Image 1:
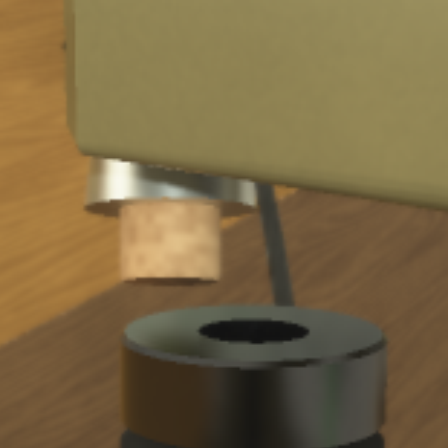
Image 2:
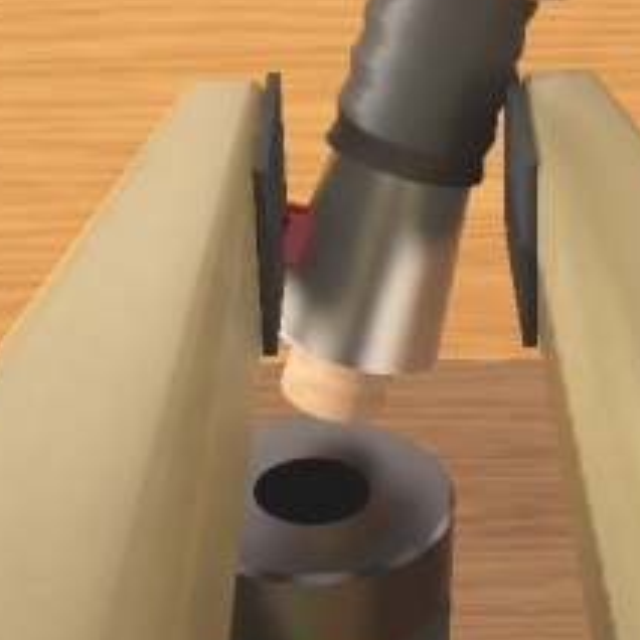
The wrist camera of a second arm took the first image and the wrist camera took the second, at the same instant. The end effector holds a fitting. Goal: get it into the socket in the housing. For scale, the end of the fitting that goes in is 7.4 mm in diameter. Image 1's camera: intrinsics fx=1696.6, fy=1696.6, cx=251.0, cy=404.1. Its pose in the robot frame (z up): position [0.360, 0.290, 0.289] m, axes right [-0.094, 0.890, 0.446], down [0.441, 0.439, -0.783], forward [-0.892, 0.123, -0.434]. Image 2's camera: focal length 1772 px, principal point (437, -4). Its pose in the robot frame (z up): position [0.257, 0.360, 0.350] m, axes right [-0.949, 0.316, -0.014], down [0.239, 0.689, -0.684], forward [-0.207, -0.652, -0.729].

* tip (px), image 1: (170, 281)
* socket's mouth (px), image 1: (253, 330)
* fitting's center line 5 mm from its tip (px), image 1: (170, 213)
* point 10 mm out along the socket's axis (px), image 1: (255, 192)
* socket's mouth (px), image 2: (312, 490)
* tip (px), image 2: (330, 399)
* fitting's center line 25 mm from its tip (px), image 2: (431, 70)
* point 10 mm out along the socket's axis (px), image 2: (314, 358)
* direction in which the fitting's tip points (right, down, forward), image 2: [-0.29, 0.94, 0.19]
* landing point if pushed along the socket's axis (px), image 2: (329, 435)
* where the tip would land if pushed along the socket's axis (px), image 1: (170, 320)

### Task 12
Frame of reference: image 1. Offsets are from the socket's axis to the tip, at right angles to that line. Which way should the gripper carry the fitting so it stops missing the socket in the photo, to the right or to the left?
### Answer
It should carry it to the right.

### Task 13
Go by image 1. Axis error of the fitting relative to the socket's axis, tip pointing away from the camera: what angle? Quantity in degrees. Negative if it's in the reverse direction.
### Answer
-16.1

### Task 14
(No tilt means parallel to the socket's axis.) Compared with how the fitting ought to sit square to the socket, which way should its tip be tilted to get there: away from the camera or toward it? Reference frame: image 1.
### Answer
Away from the camera

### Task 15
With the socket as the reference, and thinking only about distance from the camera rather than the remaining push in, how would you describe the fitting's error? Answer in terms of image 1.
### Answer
Further from the camera than the target

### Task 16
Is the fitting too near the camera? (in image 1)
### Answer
No

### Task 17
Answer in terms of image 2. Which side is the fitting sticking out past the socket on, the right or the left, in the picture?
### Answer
right
